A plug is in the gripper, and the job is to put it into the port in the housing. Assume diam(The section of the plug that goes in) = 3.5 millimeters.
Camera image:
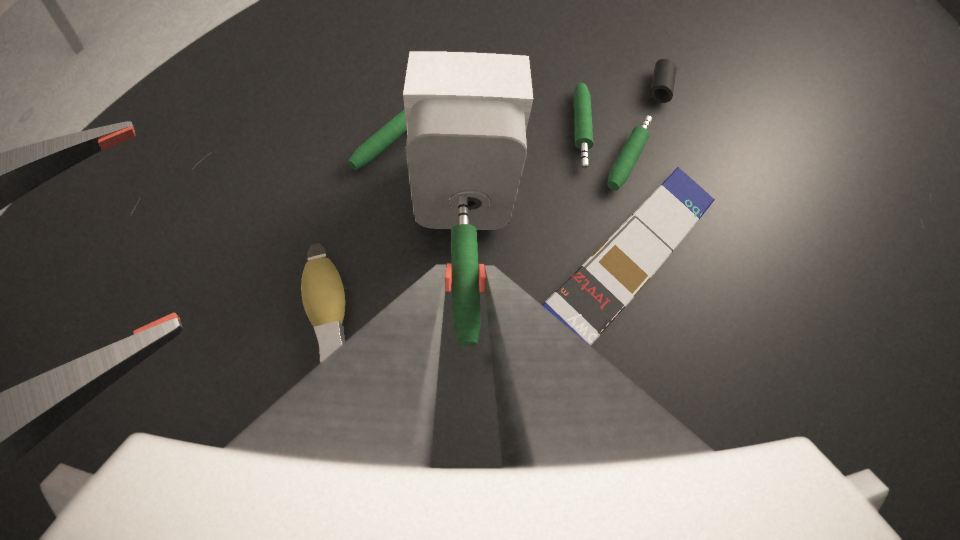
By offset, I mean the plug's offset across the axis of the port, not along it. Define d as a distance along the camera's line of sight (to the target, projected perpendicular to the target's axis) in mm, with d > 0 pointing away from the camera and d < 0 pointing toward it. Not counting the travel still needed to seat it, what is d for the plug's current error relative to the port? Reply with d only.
-4.8

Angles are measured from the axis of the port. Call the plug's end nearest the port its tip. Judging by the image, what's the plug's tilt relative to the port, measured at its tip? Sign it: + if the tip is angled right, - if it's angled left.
-2.6°

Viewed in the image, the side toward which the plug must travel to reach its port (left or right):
Right

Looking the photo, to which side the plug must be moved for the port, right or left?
Right

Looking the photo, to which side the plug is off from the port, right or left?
Left
